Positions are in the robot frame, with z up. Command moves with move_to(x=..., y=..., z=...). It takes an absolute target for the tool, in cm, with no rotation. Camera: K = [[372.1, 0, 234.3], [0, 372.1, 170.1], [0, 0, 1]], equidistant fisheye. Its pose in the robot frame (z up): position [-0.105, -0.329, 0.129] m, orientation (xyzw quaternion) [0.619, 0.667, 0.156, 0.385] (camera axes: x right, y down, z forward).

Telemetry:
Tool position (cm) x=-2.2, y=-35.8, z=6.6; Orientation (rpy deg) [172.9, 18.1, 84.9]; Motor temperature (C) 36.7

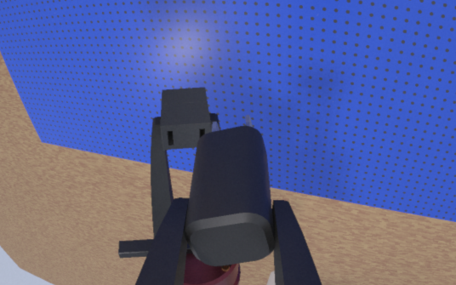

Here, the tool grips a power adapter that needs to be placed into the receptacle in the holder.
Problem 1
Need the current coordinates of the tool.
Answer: x=-2.2, y=-35.8, z=6.6

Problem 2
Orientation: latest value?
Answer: [172.9, 18.1, 84.9]
